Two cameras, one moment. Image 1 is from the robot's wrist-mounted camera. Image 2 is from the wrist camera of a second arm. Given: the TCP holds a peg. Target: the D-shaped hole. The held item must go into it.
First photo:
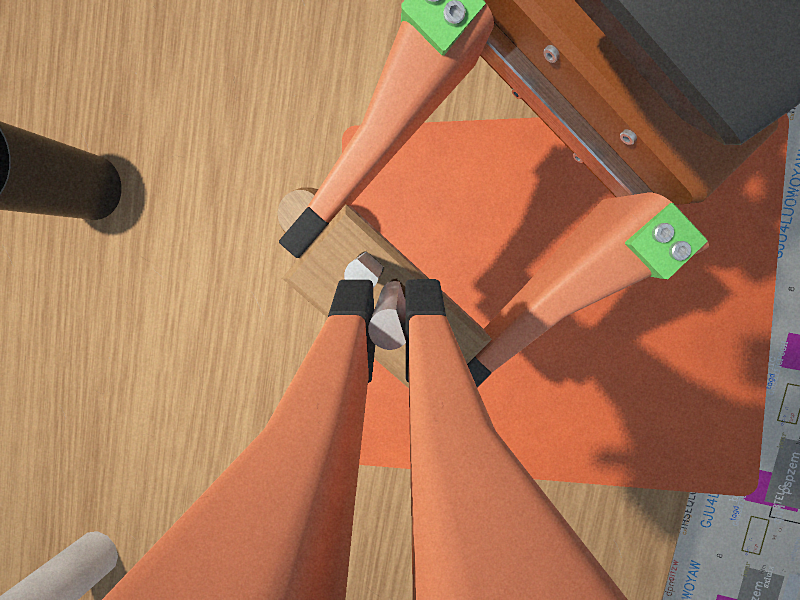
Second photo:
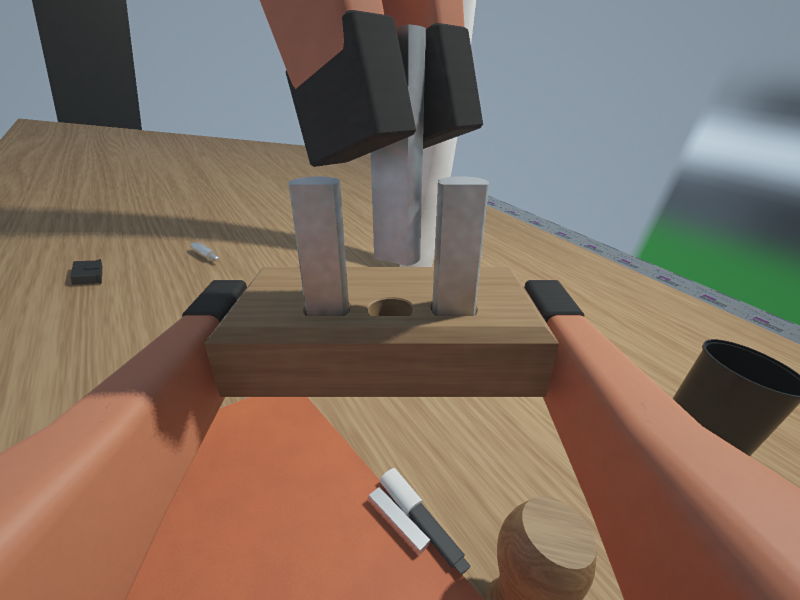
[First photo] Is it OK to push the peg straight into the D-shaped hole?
No. Twist the peg 31 degrees anticlockwise, as seen from its back end. Move the peg 1.1 mm to the right and 0.9 mm toward the bottom of the picture. Then guide it straight in.
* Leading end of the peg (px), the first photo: (395, 295)
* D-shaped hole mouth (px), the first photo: (398, 292)
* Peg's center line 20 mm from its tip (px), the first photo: (392, 310)
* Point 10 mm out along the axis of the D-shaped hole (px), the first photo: (398, 297)
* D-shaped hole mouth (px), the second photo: (390, 308)
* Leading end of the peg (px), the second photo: (397, 257)
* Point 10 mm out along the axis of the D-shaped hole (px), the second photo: (389, 264)
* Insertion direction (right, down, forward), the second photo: [0.00, 0.88, 0.48]
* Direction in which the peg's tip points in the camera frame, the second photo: [0.00, 0.89, 0.46]
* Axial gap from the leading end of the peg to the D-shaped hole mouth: 11.4 mm
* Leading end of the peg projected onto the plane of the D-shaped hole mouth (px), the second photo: (397, 308)
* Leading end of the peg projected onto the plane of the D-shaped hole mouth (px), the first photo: (395, 289)
